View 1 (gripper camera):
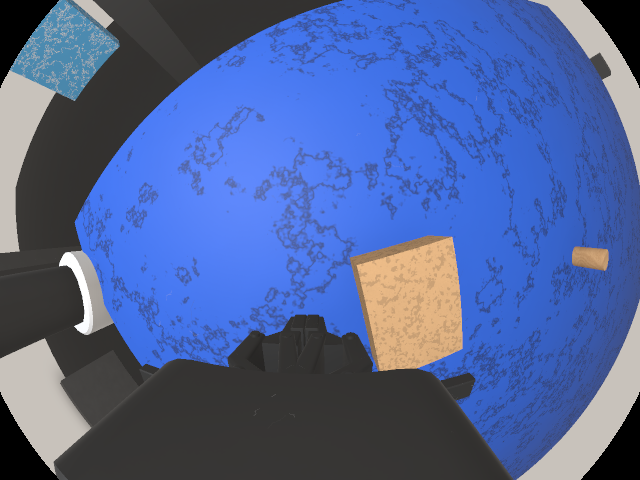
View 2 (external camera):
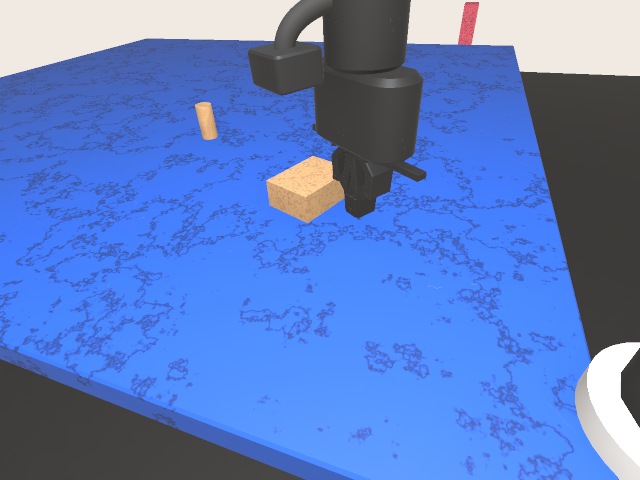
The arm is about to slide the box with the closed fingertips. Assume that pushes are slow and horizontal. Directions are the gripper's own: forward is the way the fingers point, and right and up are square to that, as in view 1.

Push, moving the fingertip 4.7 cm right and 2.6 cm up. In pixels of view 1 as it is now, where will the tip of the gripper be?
(387, 289)

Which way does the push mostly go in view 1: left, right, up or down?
right

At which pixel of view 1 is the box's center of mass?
(409, 306)

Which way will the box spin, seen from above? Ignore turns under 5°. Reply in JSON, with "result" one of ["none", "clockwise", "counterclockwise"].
{"result": "clockwise"}
